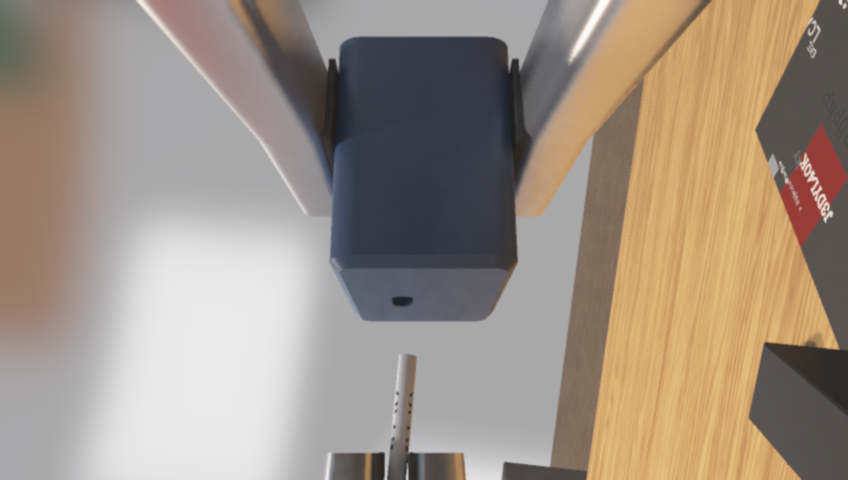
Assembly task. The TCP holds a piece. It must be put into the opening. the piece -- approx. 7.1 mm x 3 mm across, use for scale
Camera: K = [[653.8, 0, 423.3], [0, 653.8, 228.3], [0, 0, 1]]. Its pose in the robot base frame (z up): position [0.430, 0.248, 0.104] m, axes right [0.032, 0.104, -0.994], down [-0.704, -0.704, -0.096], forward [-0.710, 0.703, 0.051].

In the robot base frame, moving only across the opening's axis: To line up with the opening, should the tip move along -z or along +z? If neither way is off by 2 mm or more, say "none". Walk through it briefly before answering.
Move right ≈ -0.9 mm, along [0.01, 0.12, -0.99]
Move farther from the camera ≈ -11.2 mm, along [-0.90, 0.44, 0.05]
z: -0.9 × -0.99 + -11.2 × 0.05 = 0.3 mm
Answer: none
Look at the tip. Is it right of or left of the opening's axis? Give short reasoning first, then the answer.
Tip at (407, 359), opening at (402, 301)
Gap along the axis ≈ 7.5 mm
Pushed straight in, it lands at (408, 315)
Its miss has a component of 5.6 px right
Scale that way ≈ 6.07 px/mm
Offset = 5.6 / 6.07 = 0.9 mm
Answer: right
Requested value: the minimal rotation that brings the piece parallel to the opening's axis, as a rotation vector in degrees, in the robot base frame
[4, -1, -7]
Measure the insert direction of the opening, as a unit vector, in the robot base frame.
[0.44, 0.89, 0.11]
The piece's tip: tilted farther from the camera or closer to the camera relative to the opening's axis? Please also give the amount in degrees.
7° farther
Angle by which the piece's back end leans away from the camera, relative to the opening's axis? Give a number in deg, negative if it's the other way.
-7
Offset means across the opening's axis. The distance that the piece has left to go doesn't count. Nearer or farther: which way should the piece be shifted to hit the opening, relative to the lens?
Nearer
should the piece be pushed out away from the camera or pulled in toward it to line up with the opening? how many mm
pulled in toward the camera, 11.2 mm
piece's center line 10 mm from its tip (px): (402, 419)
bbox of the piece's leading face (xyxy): [399, 353, 416, 364]
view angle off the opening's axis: 78°
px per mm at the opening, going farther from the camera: 1.3
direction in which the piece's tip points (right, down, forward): [0.08, -0.90, 0.42]
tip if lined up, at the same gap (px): (402, 350)
